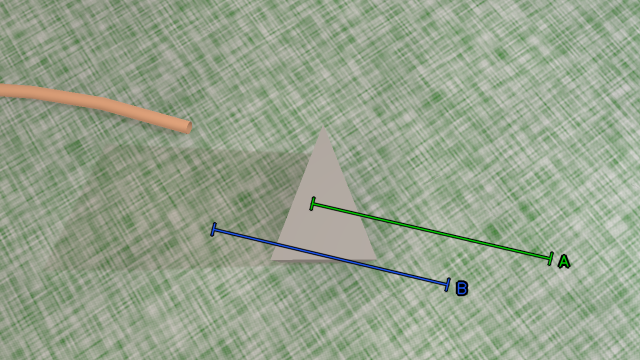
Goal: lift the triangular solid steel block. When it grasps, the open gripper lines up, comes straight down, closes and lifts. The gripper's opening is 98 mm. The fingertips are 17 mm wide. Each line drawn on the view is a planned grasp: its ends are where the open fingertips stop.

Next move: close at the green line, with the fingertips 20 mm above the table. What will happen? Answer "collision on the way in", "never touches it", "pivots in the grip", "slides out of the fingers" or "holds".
collision on the way in
